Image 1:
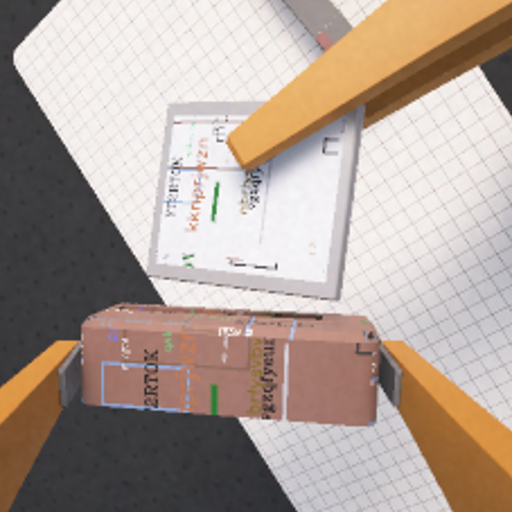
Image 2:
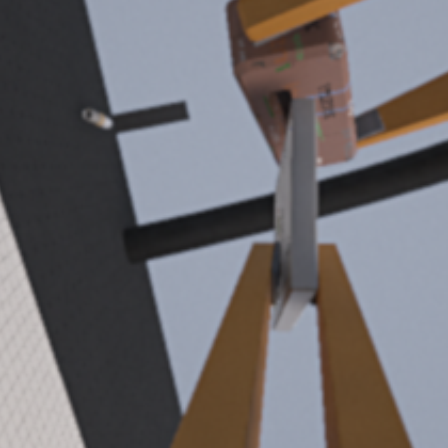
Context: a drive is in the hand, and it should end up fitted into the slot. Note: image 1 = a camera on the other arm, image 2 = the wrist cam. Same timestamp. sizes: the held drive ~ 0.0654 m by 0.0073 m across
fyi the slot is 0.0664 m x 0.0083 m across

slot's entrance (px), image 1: [217, 312]
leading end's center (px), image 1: [237, 288]
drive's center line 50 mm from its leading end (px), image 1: [257, 132]
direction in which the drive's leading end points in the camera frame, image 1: [-0.13, 0.99, 0.00]
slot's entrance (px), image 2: [293, 135]
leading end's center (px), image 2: [292, 148]
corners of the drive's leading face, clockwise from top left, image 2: [294, 97], [314, 98], [291, 185], [277, 184]
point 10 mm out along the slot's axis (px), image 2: [296, 159]
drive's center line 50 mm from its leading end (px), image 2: [291, 285]
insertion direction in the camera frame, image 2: [-0.14, -0.93, 0.34]
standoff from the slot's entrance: 7.9 mm
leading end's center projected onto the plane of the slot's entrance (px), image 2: [289, 128]
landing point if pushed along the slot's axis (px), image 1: [236, 313]

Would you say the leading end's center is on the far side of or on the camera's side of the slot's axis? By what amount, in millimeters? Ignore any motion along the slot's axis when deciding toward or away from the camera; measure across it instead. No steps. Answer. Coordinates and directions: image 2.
camera's side, 6.0 mm

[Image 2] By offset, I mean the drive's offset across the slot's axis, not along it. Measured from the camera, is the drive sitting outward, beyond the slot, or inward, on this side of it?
Inward

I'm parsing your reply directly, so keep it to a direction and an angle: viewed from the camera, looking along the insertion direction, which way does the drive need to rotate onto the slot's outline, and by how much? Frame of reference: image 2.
counterclockwise 15°

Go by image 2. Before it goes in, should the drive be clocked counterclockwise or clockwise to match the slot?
counterclockwise

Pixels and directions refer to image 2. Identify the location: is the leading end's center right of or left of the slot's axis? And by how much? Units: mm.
left, 0.8 mm

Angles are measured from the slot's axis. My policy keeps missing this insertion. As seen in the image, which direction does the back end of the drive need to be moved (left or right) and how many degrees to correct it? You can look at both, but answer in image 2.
Right, 8 degrees

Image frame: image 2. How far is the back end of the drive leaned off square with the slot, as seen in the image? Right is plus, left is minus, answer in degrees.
-8°

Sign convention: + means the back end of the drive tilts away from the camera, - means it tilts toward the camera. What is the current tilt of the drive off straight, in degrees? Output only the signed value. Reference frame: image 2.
-4

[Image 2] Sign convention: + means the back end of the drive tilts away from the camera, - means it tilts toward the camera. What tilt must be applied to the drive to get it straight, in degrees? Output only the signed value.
+4

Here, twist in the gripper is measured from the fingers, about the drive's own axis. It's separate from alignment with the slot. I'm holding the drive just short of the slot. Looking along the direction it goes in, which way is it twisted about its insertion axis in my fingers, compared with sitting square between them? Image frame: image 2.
Clockwise

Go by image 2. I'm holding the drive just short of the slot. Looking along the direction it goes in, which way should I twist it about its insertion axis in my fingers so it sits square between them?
Counterclockwise
